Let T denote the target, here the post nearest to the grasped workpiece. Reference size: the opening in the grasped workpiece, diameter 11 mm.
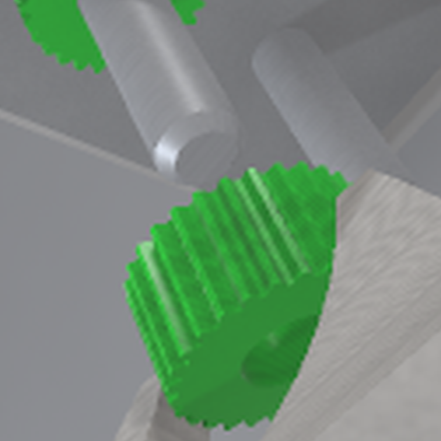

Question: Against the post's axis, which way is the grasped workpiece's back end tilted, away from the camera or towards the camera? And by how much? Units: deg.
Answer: 6° away

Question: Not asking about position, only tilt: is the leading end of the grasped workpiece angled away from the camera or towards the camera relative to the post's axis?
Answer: towards
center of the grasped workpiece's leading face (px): [245, 250]
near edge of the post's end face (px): [195, 136]
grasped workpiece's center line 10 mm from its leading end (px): [285, 330]
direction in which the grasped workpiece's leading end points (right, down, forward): [-0.41, -0.71, 0.58]
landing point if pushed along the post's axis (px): [196, 157]
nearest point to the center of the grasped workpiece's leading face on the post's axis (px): [256, 250]
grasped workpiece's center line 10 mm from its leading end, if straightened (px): [284, 324]
